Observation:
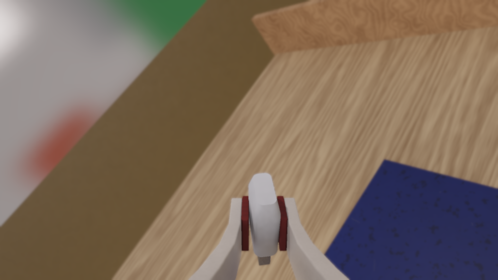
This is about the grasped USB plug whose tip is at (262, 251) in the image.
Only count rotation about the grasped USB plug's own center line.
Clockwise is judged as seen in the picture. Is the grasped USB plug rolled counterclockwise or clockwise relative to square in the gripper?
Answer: counterclockwise
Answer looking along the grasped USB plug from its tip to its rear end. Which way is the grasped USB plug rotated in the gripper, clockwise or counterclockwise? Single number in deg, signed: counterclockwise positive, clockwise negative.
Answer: -8
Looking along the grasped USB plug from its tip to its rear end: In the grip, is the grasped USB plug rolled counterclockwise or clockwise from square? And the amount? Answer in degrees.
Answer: clockwise, 8 degrees
